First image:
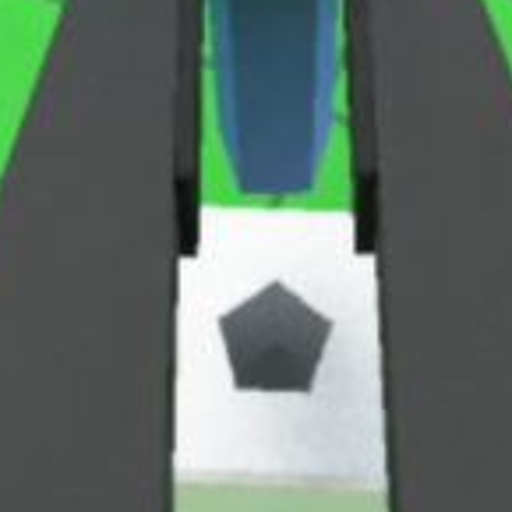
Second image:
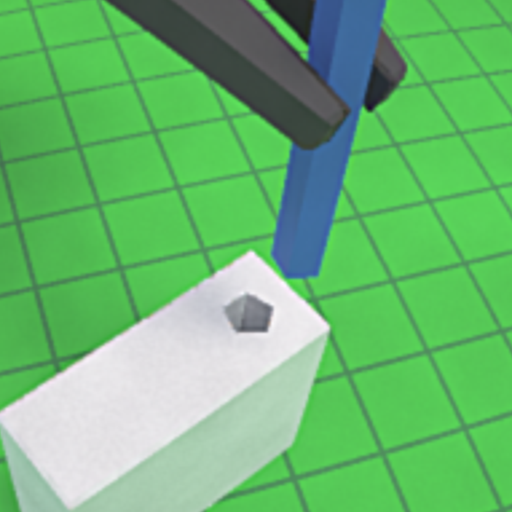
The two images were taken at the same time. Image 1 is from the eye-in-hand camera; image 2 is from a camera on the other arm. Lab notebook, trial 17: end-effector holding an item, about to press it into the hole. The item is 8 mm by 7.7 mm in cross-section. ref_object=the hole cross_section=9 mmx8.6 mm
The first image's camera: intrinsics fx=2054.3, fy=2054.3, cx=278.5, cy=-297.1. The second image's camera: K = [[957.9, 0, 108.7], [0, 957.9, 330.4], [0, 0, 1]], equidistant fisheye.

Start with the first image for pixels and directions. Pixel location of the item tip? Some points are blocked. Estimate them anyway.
(275, 145)
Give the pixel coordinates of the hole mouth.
(274, 340)
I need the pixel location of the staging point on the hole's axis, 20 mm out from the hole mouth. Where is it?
(272, 265)
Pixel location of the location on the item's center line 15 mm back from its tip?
(274, 66)
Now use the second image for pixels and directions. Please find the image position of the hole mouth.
(249, 313)
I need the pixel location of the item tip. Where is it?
(297, 260)
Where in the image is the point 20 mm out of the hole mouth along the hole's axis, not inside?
(262, 242)
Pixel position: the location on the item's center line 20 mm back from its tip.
(318, 171)
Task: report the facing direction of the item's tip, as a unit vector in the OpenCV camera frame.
[0.02, 0.54, 0.84]
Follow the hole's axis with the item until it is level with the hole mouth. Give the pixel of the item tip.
(278, 341)
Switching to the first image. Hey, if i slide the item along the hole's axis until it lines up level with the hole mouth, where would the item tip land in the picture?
(276, 245)
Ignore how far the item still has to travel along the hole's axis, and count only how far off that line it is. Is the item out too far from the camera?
Yes
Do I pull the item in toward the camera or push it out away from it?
Pull it in toward the camera, 7.4 mm.
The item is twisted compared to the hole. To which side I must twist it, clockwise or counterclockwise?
Clockwise
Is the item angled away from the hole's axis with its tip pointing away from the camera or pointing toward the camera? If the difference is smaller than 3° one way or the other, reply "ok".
ok
